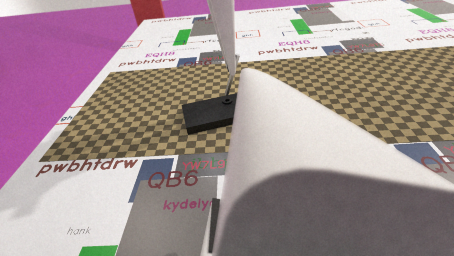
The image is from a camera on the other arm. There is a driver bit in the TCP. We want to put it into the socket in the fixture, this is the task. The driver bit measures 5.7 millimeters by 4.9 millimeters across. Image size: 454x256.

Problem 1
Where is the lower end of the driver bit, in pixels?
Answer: (226,94)
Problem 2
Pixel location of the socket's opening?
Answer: (227,100)
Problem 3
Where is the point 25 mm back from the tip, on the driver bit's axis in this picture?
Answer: (231,76)
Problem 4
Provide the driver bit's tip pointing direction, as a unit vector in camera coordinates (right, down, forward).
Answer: [-0.23, 0.73, 0.64]
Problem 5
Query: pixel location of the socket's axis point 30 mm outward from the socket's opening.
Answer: (224,78)
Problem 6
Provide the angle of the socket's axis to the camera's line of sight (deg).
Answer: 57.3
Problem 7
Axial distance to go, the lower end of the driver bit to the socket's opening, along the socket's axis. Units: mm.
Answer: 8 mm
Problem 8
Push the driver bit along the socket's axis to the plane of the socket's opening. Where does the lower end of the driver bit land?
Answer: (227,99)
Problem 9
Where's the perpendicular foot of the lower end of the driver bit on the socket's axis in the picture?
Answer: (226,94)
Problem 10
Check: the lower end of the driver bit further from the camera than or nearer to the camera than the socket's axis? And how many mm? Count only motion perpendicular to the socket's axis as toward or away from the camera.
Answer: Can't tell exactly from this view: somewhere between 2 mm nearer and 8 mm further. I'd look again from closer, or from another side.
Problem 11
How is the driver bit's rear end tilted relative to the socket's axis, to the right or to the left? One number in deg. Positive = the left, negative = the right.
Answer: -18.4
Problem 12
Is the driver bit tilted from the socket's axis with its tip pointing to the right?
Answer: No
